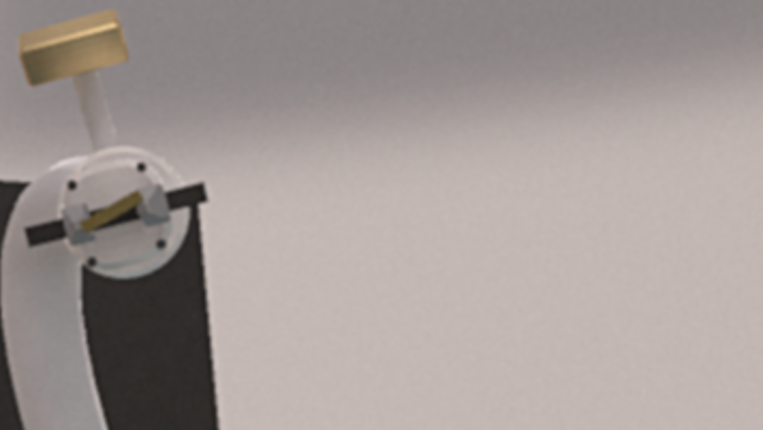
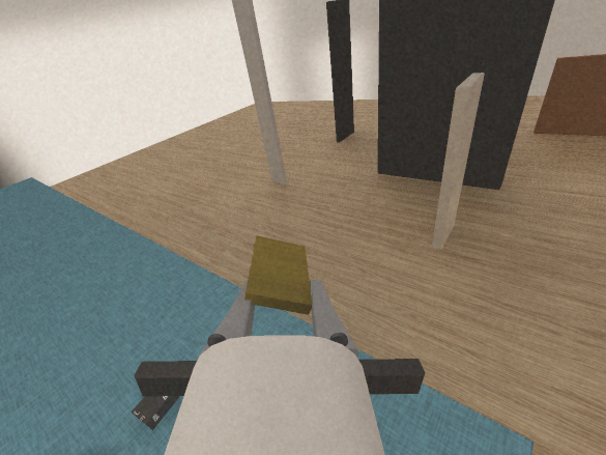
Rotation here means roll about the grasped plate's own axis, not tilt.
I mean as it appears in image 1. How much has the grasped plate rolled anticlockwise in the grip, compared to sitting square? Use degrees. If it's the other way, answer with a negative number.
15
